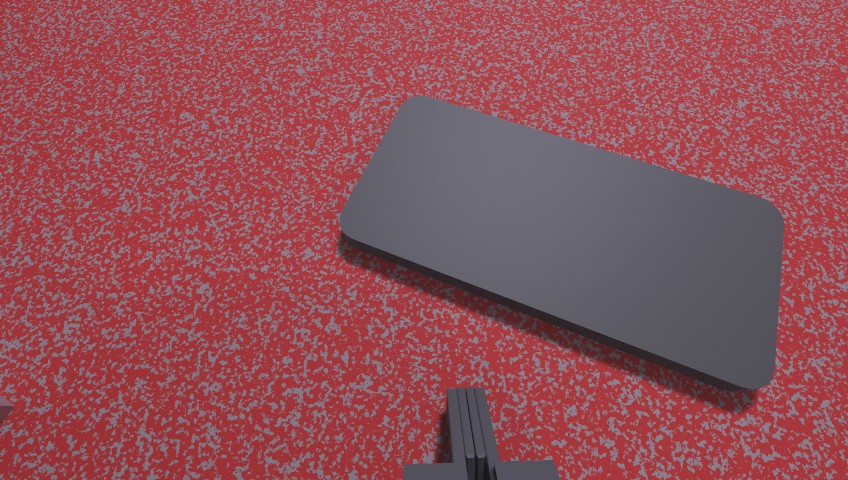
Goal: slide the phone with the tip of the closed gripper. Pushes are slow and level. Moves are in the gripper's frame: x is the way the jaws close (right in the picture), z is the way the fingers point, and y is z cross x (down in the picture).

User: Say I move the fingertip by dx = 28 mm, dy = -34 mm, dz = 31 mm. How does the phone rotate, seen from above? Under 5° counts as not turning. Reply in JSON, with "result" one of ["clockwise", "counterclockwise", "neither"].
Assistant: {"result": "neither"}

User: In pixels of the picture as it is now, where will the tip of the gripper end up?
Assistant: (538, 256)

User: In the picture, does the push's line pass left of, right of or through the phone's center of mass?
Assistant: Through it

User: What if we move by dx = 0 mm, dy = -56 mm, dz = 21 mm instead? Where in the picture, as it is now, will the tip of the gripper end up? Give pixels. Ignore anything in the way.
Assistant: (458, 201)
